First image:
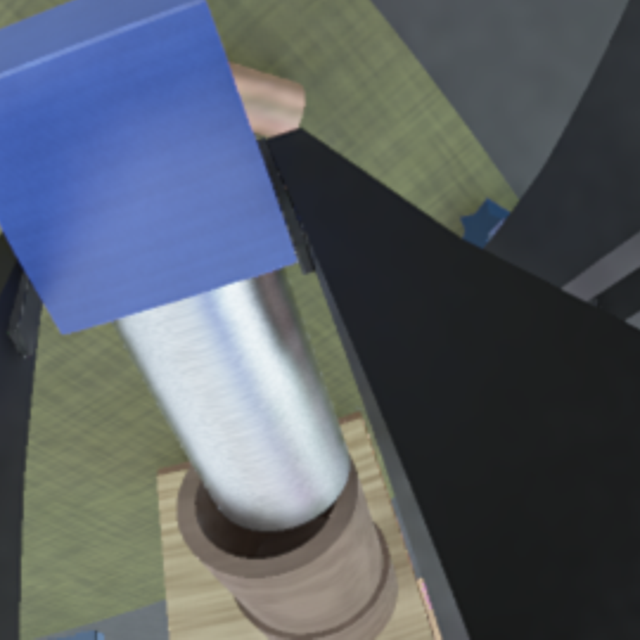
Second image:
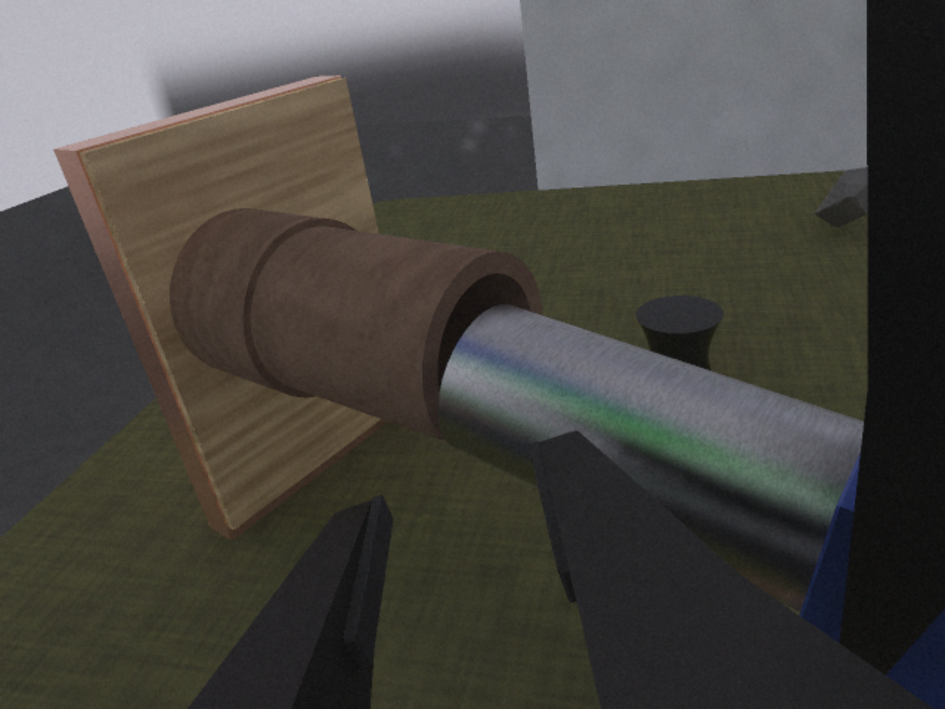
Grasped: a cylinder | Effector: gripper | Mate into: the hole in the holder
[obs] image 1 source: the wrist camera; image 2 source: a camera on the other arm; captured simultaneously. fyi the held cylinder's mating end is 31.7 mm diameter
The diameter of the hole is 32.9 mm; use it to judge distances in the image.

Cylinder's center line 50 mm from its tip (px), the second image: (722, 472)
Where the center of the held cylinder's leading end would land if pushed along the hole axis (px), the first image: (282, 476)
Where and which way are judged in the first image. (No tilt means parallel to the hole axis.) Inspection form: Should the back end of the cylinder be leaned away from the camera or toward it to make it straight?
The back end should be leaned 7° toward the camera.
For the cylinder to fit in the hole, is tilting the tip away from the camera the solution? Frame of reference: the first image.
Yes
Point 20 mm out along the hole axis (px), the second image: (570, 371)
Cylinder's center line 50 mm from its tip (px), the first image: (209, 318)
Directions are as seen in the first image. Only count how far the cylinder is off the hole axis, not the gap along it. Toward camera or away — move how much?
2.3 mm toward the camera.
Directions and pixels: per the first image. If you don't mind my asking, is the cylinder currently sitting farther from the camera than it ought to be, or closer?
farther
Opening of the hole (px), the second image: (488, 351)
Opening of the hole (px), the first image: (265, 494)
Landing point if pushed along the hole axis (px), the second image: (477, 375)
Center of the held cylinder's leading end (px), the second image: (486, 377)
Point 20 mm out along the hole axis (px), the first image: (241, 454)
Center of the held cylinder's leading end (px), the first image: (280, 472)
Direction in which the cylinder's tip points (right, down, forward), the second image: [-0.80, -0.31, 0.51]
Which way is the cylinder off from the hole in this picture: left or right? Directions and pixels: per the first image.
right
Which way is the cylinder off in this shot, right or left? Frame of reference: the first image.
It's off to the right.
